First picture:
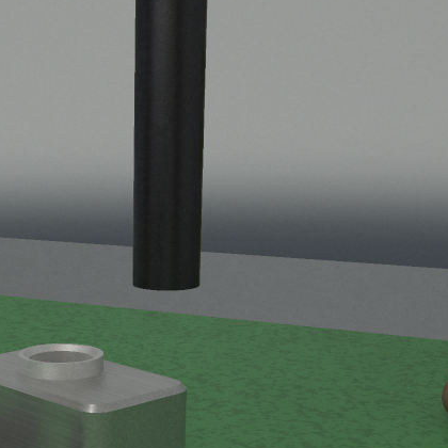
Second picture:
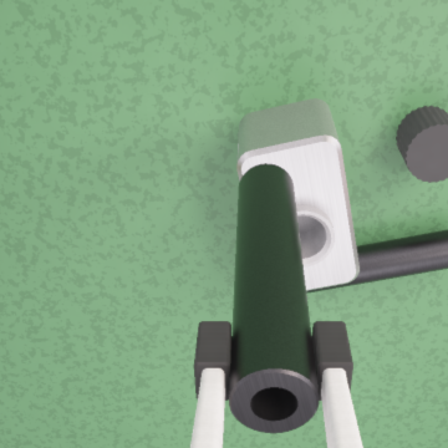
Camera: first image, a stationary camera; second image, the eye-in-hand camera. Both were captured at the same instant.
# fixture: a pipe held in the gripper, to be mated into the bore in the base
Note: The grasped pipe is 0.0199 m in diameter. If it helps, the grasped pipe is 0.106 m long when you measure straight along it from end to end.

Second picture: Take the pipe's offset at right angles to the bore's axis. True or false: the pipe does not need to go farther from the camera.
False

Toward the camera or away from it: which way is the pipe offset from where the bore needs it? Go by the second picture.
Toward

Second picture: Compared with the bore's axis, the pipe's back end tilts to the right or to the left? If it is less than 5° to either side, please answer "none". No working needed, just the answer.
none

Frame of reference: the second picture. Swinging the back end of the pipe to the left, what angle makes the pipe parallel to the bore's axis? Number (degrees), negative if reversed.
0

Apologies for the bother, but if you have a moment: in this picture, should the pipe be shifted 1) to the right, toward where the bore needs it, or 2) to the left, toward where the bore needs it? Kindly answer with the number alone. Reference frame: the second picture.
1

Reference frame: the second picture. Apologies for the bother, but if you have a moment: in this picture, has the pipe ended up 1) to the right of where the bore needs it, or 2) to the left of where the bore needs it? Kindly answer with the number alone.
2
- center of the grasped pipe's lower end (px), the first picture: (166, 284)
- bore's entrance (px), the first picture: (60, 353)
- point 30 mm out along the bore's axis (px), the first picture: (60, 261)
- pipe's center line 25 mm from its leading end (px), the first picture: (167, 199)
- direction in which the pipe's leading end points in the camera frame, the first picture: [0.01, 0.97, 0.26]
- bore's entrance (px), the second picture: (302, 240)
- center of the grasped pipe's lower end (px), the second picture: (266, 189)
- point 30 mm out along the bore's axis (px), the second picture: (307, 279)
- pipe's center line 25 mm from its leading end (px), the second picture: (267, 223)
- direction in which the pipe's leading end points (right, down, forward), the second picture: [0.00, -0.59, 0.81]
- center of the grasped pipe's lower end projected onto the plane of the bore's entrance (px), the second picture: (265, 158)
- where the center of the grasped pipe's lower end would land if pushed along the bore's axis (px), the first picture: (164, 372)

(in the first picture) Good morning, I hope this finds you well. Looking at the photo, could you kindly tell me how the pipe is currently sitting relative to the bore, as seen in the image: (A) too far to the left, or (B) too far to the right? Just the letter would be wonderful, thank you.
B

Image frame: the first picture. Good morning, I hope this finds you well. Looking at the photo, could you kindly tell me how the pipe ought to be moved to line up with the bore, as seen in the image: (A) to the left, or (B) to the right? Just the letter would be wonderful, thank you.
A
